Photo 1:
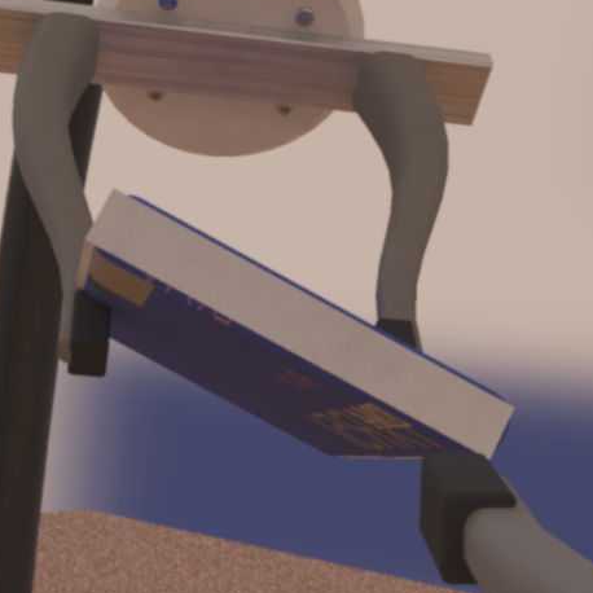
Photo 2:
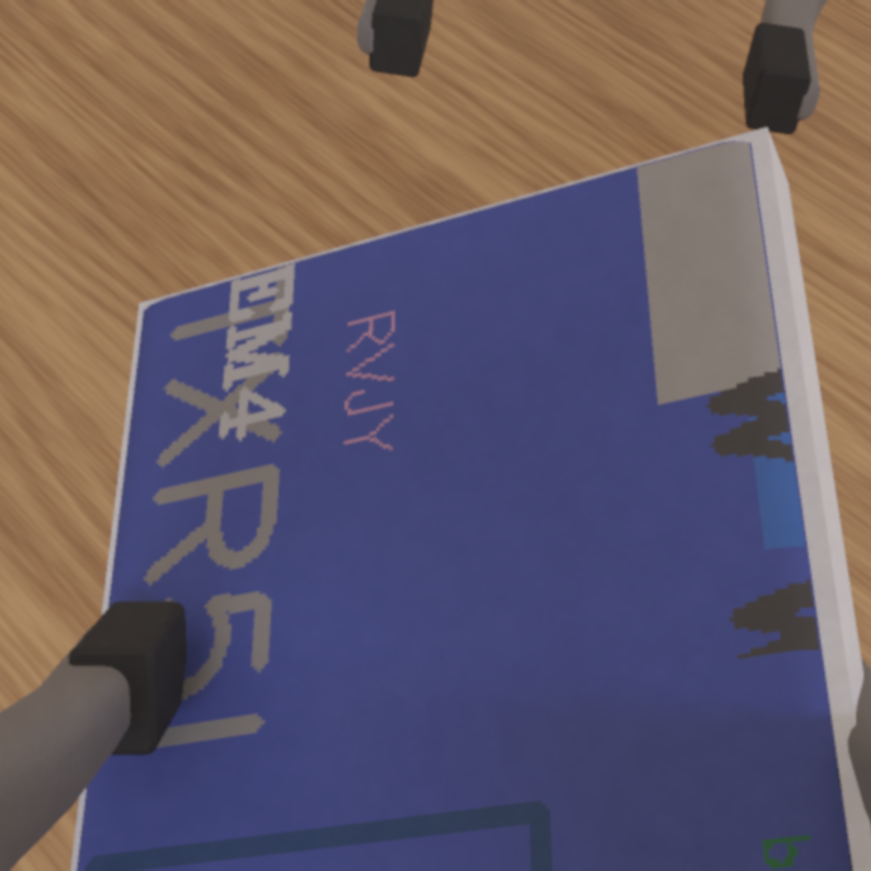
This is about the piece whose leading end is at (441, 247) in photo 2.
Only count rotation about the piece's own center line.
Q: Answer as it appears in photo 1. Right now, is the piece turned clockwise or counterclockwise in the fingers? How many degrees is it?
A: 23 deg clockwise
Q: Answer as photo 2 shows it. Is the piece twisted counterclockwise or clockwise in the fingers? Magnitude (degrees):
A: 23 deg counterclockwise
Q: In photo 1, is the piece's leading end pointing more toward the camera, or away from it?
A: Toward
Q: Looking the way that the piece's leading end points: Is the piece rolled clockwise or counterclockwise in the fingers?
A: Counterclockwise
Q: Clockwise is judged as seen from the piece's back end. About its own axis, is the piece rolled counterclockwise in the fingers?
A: Yes
